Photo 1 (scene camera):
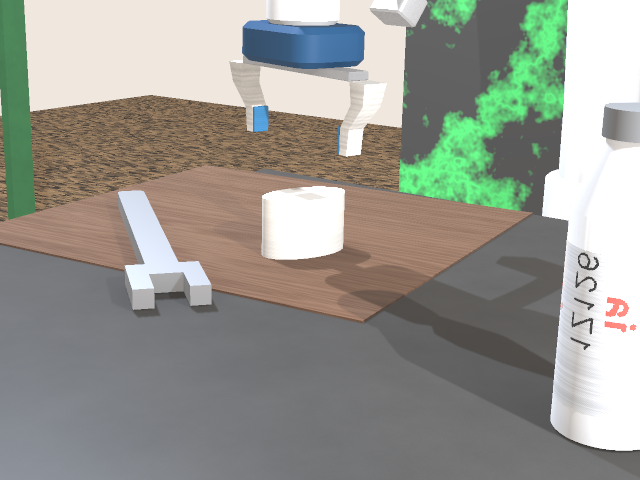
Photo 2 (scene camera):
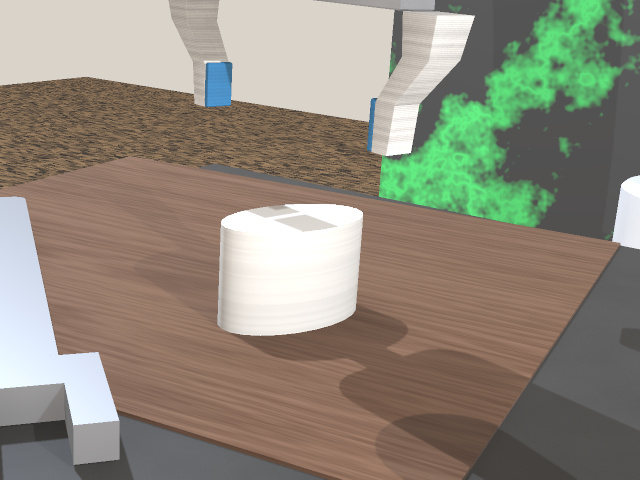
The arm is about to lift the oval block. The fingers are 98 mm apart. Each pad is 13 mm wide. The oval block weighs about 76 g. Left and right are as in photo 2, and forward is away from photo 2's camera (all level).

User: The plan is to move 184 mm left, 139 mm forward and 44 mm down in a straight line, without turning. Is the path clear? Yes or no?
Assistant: Yes
